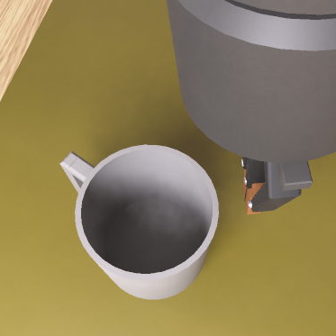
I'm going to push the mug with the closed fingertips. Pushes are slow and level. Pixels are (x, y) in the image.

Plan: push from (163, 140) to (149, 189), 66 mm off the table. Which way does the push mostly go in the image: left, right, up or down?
down

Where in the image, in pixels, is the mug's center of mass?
(145, 227)

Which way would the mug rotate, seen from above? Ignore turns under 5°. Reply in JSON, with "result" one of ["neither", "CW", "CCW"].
{"result": "neither"}
